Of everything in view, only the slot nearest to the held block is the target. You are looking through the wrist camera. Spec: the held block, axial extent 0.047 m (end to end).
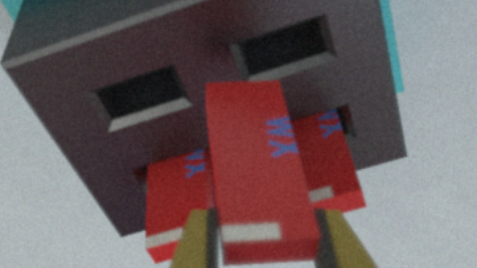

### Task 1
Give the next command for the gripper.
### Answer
Twist the held block 19° anticlockwise, as seen from its back end. Move the held block 11.5 mm to the right. Then guide it straight in.
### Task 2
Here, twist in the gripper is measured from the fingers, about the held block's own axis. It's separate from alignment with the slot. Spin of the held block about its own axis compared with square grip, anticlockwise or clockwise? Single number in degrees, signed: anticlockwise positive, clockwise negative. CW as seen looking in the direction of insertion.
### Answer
0
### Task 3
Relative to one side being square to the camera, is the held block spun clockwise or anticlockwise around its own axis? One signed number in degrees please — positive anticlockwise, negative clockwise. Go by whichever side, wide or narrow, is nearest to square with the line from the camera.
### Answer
-10
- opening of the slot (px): [284, 52]
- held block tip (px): [241, 93]
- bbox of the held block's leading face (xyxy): [205, 79, 278, 105]
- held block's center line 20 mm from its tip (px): [252, 150]
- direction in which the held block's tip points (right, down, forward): [-0.08, -0.67, 0.74]
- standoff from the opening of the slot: 11.1 mm
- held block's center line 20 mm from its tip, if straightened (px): [250, 150]
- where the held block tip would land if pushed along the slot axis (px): [237, 66]
